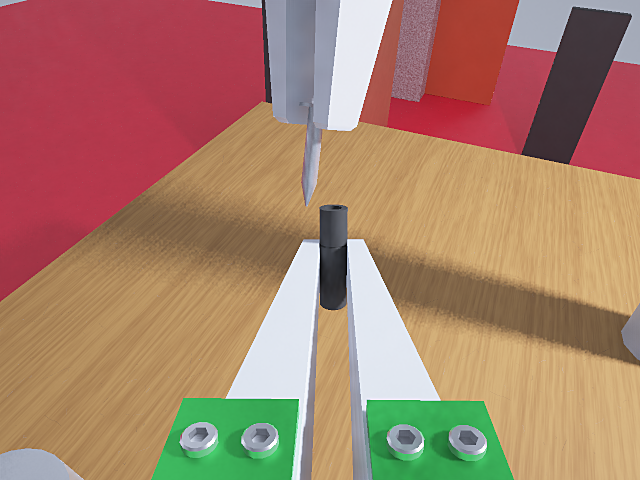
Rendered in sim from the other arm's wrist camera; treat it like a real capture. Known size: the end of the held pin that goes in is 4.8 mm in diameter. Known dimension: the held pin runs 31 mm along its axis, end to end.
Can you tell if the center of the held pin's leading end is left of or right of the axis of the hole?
Left
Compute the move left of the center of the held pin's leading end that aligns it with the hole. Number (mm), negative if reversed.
-8.5
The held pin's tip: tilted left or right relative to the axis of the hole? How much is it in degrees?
Left, 7 deg
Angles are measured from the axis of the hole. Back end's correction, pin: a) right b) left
b
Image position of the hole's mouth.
(333,207)
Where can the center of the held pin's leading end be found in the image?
(306,206)
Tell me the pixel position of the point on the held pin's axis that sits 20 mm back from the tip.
(313,141)
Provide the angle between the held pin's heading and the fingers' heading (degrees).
0 deg
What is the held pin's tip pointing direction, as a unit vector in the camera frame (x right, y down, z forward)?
[-0.12, 0.95, 0.30]
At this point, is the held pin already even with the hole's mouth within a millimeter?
Yes
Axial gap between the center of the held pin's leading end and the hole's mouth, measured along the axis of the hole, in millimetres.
0.2 mm
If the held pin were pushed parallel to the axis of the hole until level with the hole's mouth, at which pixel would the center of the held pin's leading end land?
(306,206)
